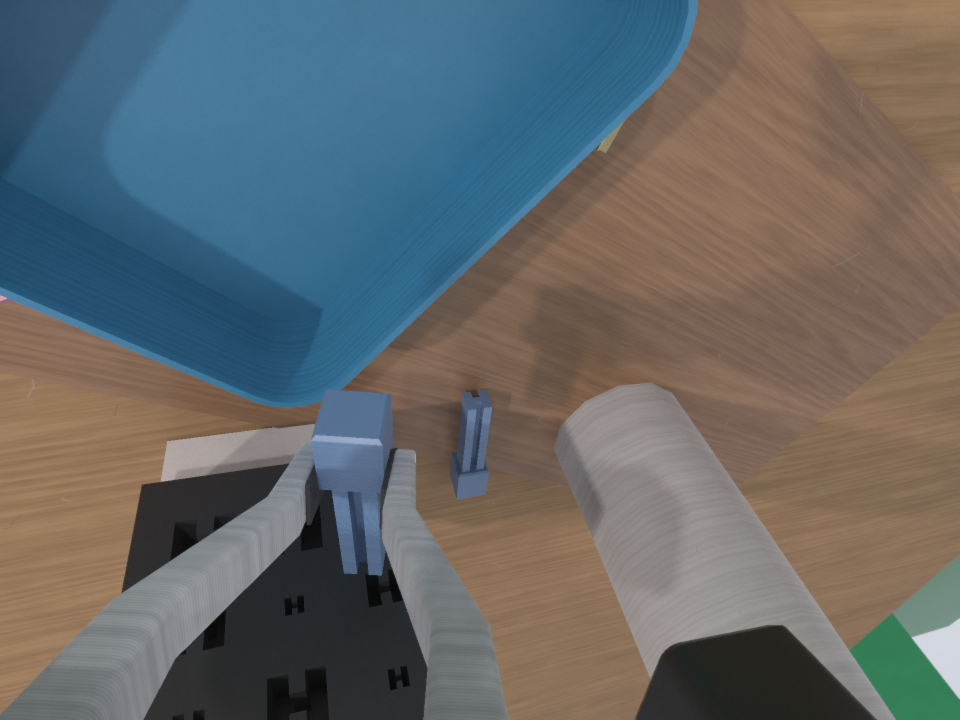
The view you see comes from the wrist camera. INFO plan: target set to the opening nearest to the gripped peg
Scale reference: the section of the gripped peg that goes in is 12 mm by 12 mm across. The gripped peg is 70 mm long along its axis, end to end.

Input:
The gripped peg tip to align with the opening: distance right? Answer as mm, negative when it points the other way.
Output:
6

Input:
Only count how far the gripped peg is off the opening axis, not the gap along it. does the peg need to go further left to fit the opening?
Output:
no
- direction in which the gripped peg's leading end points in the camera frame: [-0.09, 0.73, 0.68]

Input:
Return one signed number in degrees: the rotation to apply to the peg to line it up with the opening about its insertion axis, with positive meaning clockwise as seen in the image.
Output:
-16

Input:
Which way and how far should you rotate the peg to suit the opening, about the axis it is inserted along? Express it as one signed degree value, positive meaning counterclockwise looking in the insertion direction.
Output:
+16°

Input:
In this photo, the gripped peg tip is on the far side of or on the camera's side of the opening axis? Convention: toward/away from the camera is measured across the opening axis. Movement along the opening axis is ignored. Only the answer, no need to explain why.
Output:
far side
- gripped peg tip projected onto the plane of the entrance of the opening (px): (367, 582)

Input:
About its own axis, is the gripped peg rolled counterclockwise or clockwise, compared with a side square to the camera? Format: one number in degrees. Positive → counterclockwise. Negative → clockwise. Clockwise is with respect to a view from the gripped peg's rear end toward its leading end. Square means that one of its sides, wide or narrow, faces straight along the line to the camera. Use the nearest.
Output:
-14

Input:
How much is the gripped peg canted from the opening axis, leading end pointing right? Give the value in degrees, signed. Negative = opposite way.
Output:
0
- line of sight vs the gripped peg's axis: 29 degrees
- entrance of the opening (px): (385, 586)
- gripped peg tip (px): (365, 556)
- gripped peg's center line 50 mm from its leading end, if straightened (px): (358, 459)

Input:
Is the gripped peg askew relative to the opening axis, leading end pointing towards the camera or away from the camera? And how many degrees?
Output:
away, 1 degree

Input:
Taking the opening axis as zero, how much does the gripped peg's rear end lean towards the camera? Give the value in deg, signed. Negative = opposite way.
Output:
1
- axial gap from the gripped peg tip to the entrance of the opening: 17 mm
